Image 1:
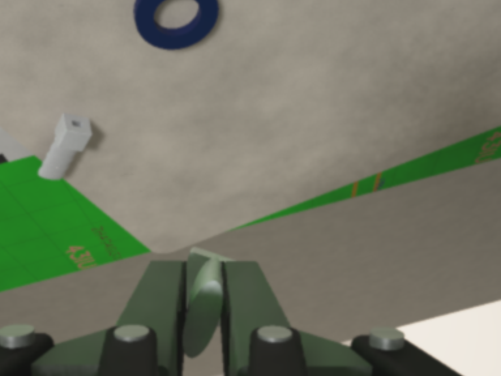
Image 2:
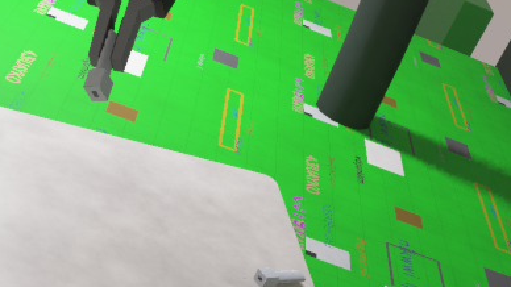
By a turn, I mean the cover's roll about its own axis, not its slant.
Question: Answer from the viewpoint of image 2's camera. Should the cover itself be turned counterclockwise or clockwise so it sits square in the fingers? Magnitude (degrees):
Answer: clockwise, 18°
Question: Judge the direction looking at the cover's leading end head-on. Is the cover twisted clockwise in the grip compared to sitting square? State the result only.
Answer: no
